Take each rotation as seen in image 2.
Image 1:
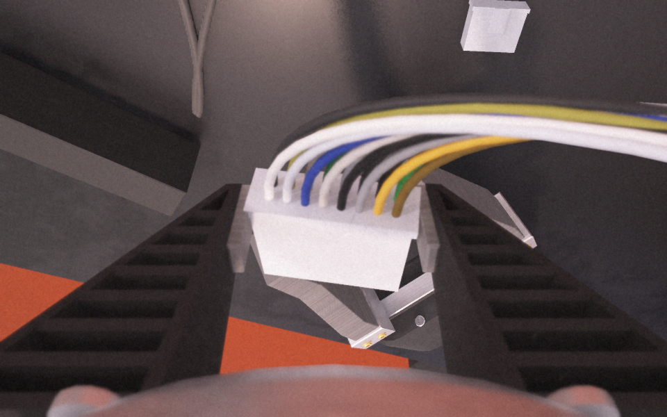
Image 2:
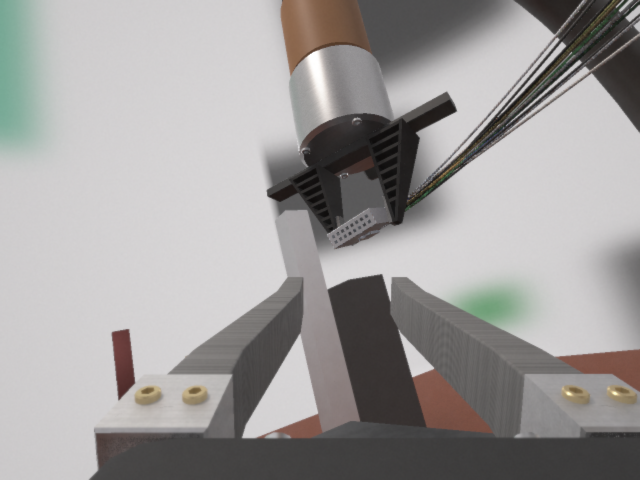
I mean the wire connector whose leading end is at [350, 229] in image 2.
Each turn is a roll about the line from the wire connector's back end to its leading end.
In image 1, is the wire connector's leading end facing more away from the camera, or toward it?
away
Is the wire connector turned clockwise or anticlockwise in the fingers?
anticlockwise
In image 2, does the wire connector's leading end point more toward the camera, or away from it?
toward
